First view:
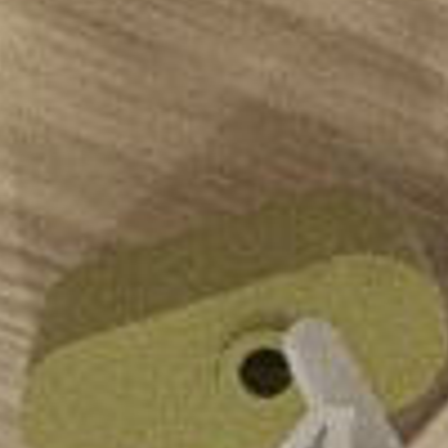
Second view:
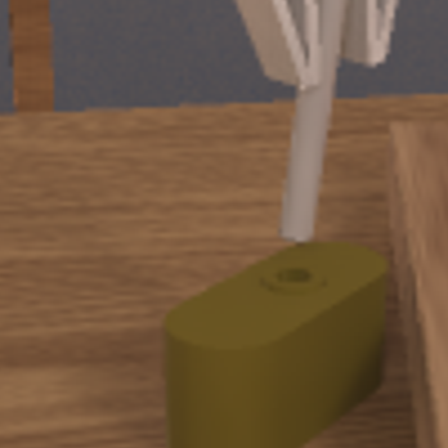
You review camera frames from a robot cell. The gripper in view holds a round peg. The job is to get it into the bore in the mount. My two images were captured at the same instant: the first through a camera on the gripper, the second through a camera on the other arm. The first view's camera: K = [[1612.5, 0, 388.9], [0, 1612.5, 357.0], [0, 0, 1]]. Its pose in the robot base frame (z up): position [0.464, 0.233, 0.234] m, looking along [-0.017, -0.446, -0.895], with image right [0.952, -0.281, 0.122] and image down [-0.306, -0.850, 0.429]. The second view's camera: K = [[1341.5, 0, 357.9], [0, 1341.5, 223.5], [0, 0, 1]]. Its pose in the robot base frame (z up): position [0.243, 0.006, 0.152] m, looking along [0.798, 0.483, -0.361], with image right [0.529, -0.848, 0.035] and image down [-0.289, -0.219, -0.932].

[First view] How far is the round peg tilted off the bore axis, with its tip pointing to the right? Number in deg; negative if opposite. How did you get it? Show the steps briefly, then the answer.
Tip at [309, 340]
20 mm back along its center line: [347, 412]
If it were straight, that would be at [322, 413]
The difference has a component of 24.9 px to the right
At about 8.7 px/mm, that's 24.9 / 8.7 = 2.9 mm
Its rear end leans asin(2.9 / 20) = 8° that way, so its tip points to the left
Answer: -8
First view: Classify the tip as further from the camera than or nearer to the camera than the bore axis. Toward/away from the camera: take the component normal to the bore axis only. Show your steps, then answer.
The first view: tip at [309, 340], bore at [266, 373]
The second view: tip at [294, 238], bore at [293, 275]
Let g be the gap along the axis, d the offset away from the first view's camera, and s the offset to the right in the first view
s ≈ 6.1 mm
In the first view it looks -3.4 mm out along the axis: 0.44 g + 0.9 d - 0.03 s = -3.4
In the second view it looks 7.5 mm out along the axis: 0.92 g - 0.28 d + 0.28 s = 7.5
Solving: g = 4.5 mm, d = -5.8 mm
Answer: Nearer
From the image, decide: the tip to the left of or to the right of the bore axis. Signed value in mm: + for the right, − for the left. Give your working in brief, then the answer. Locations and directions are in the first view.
Tip at [309, 340], bore at [266, 373]
Gap along the axis ≈ 4.5 mm
Pushed straight in, it lands at [306, 326]
Its miss has a component of 47.0 px to the right
Scale that way ≈ 7.77 px/mm
Offset = 47.0 / 7.77 = 6.0 mm
Answer: 6.0
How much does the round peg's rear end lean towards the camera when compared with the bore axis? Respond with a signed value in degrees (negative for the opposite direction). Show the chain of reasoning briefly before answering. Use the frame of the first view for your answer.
Tip at [309, 340]
20 mm back along its center line: [347, 412]
If it were straight, that would be at [322, 413]
The difference has a component of 3.7 px further from the camera
At about 7.69 px/mm, that's 3.7 / 7.69 = 0.5 mm
Its rear end leans asin(0.5 / 20) = 1° that way, so its tip points nearer to the camera
Answer: -1
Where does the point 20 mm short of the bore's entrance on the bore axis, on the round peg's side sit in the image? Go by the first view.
[275, 446]
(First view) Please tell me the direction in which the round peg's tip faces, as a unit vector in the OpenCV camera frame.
[-0.26, -0.42, 0.87]
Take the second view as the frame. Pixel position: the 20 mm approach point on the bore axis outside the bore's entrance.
[295, 180]
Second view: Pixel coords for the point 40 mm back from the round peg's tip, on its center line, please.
[322, 43]
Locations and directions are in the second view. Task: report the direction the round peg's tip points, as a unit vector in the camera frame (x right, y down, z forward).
[-0.15, 0.95, 0.27]
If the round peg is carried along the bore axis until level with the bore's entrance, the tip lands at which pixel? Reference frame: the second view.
[294, 259]
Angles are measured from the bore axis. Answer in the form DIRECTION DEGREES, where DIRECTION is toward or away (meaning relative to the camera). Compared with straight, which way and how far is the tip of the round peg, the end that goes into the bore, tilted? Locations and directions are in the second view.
toward 5
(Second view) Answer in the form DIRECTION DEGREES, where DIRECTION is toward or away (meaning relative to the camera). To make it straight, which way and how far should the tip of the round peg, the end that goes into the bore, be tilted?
away 5
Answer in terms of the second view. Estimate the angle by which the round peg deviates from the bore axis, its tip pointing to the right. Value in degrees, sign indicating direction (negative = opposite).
-7
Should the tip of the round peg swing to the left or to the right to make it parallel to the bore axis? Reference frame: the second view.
Right
